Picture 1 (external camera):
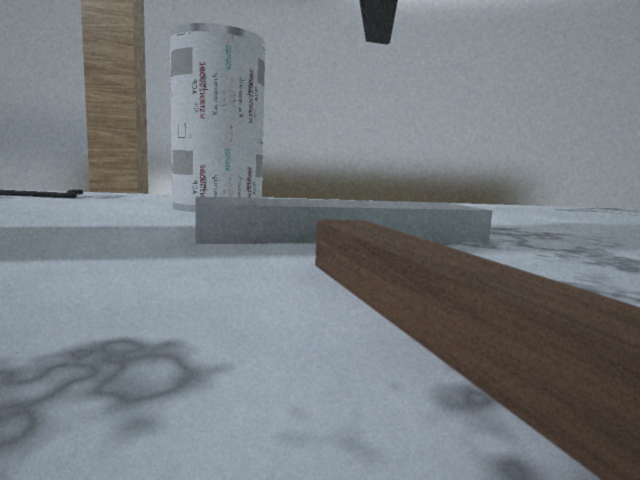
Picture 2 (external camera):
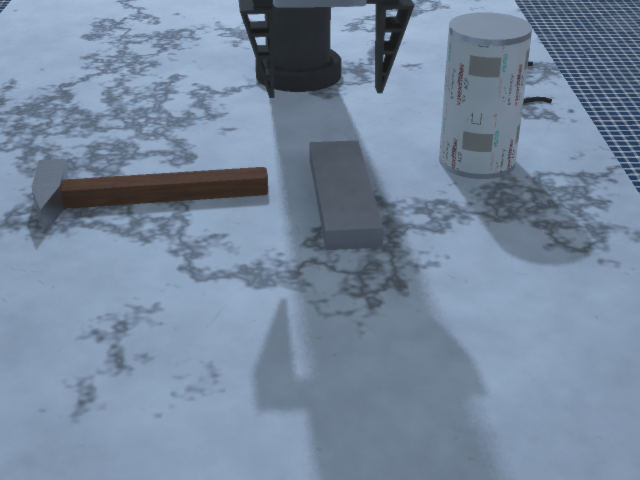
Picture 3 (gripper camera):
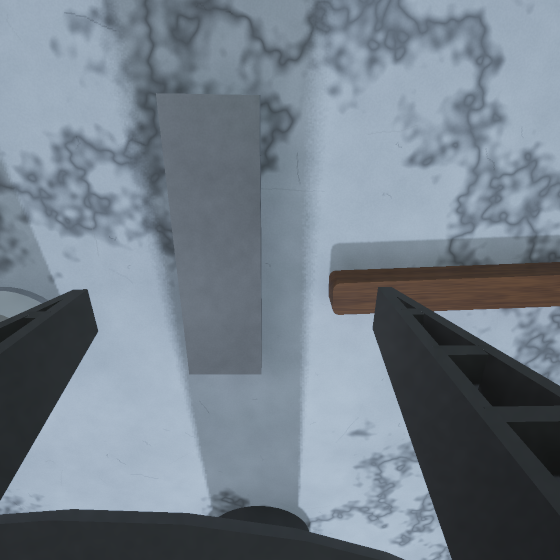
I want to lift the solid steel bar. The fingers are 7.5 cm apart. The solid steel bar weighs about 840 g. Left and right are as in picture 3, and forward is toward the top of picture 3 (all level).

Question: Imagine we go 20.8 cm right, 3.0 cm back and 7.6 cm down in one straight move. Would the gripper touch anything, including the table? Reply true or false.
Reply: false
